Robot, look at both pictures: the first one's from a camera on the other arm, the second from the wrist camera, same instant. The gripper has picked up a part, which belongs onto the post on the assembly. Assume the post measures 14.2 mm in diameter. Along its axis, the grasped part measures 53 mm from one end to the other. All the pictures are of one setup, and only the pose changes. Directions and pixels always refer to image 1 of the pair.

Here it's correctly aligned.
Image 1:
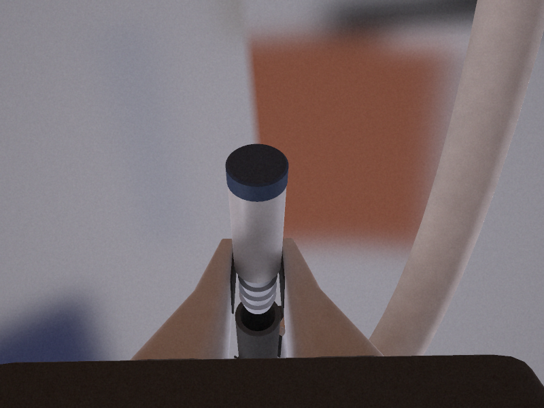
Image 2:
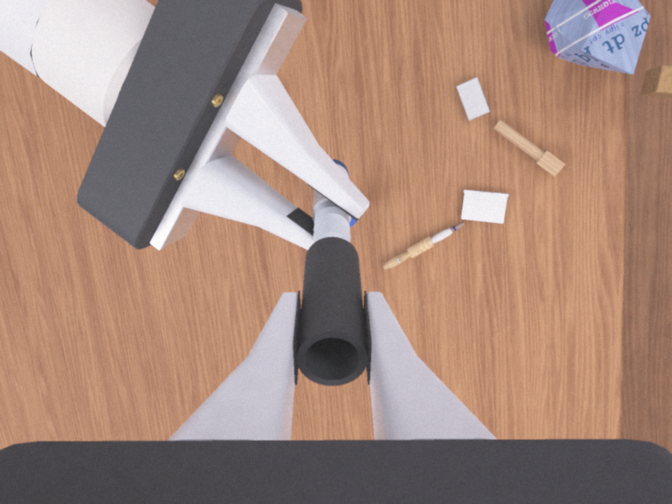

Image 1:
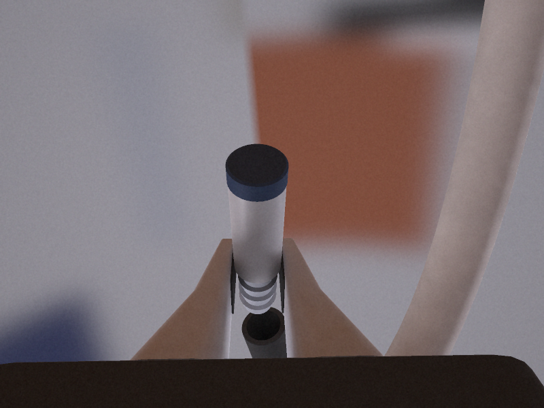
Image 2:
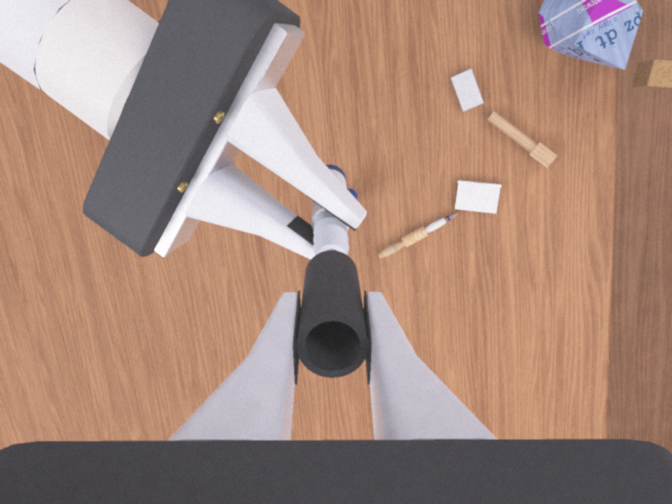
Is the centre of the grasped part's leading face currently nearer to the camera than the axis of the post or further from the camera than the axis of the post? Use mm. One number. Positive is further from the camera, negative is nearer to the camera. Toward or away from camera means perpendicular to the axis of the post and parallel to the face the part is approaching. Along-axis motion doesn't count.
-1.7

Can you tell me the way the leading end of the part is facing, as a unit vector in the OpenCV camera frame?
[-0.18, -0.75, -0.64]

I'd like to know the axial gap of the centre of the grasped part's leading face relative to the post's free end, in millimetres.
16.8 mm
